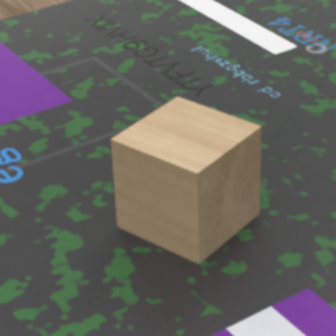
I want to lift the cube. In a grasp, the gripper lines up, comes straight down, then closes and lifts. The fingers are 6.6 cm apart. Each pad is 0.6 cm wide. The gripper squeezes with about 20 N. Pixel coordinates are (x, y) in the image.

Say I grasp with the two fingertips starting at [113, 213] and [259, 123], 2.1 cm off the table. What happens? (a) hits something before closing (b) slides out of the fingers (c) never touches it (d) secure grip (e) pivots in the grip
d
